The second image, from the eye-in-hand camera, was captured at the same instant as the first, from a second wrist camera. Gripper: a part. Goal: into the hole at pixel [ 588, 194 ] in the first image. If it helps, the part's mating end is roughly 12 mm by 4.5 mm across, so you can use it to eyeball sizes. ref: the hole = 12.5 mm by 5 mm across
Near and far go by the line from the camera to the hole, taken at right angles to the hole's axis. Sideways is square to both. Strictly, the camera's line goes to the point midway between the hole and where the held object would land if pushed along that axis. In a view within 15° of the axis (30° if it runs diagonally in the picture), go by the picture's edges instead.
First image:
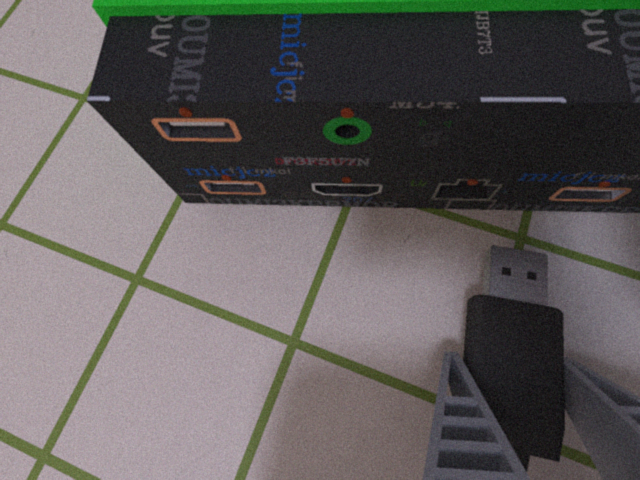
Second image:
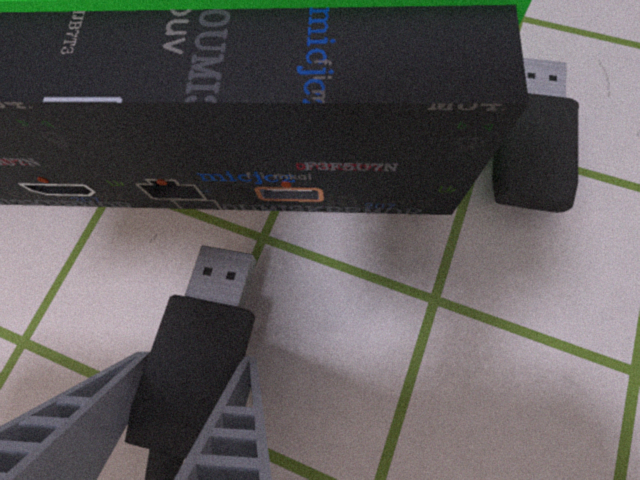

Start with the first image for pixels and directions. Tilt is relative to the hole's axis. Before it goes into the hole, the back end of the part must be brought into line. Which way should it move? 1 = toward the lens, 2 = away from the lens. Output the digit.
2
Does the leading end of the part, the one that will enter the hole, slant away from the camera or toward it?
away
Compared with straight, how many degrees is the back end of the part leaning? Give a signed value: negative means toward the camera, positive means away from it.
-7.6°
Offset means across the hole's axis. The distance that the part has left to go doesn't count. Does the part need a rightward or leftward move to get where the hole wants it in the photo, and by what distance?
Rightward, 15.3 mm
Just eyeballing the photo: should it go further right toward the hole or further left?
It should go further right.
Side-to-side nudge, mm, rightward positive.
15.3 mm
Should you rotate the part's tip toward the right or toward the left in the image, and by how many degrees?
Toward the left, 5.8°
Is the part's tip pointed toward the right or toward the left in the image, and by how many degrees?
Toward the right, 5.8°
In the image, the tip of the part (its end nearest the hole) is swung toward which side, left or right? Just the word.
right
